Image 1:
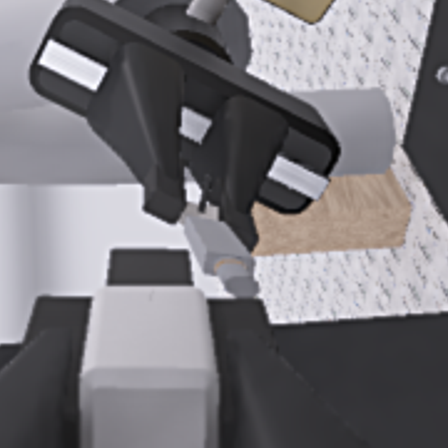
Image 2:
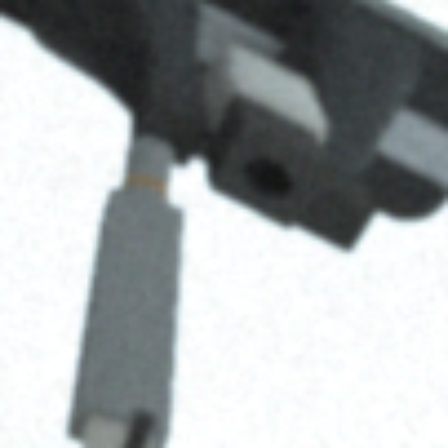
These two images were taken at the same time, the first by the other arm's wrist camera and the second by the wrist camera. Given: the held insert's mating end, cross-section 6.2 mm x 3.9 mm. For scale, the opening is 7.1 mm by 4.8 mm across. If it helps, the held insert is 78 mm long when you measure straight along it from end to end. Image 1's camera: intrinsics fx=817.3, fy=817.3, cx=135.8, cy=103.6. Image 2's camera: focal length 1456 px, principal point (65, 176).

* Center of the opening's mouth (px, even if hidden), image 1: (149, 277)
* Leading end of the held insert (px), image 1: (242, 287)
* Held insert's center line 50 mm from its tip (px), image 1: (207, 232)
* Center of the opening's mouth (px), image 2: (267, 178)
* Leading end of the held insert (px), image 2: (149, 152)
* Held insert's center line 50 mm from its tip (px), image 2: (122, 396)
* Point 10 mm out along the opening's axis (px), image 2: (274, 203)
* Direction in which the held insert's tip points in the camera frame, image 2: [0.10, -0.48, 0.87]
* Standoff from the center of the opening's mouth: 3.5 mm
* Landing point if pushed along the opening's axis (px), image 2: (149, 144)
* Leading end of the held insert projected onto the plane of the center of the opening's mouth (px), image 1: (244, 296)

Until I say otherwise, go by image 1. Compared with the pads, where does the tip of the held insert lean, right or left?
Left

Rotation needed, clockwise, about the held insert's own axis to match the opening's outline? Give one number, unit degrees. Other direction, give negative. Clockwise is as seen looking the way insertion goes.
+11

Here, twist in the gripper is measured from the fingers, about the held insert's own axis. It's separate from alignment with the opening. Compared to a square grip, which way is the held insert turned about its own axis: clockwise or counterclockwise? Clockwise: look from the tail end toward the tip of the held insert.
Clockwise

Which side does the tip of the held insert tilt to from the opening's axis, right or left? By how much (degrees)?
Right, 4°

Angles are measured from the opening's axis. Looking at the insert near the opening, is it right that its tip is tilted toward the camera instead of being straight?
Yes

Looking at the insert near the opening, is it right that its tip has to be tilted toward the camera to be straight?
No

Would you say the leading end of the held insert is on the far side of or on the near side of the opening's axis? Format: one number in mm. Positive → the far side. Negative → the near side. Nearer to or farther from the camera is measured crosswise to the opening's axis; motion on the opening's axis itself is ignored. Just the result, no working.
+5.2

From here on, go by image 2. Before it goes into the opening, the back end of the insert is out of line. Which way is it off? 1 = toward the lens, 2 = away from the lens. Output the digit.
2

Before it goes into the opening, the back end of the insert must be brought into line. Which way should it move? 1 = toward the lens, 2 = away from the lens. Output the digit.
1
